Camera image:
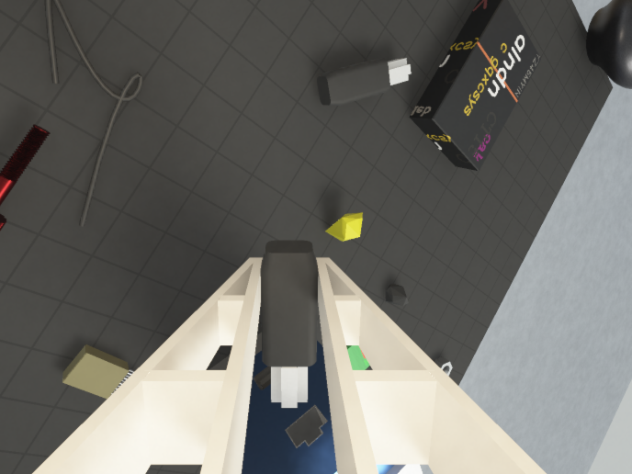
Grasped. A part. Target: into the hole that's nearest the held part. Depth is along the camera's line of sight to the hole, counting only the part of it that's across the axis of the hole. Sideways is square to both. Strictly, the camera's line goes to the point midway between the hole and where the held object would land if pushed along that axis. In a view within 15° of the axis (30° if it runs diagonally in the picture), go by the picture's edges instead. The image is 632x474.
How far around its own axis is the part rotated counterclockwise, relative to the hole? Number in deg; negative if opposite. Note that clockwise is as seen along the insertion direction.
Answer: -29

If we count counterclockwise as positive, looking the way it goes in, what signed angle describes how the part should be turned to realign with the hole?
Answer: 29°
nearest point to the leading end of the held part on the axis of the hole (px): (293, 399)
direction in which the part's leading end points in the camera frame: [0.00, 0.97, 0.22]
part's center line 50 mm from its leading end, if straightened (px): (232, 277)
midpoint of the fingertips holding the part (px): (289, 269)

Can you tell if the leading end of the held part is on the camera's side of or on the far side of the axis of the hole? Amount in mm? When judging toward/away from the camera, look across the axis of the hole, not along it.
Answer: far side, 2.5 mm

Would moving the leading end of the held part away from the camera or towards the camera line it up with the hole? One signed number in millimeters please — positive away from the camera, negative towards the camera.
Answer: -2.5

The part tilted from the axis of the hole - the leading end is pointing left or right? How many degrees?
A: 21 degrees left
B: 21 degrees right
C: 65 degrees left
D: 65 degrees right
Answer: A
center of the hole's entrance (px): (306, 425)
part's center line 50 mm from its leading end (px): (289, 253)
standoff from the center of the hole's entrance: 13.2 mm

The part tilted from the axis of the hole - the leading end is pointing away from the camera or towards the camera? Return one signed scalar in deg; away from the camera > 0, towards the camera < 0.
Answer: -2

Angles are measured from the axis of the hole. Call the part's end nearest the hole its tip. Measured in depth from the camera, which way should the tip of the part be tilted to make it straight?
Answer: Away from the camera
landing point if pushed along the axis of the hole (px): (301, 420)
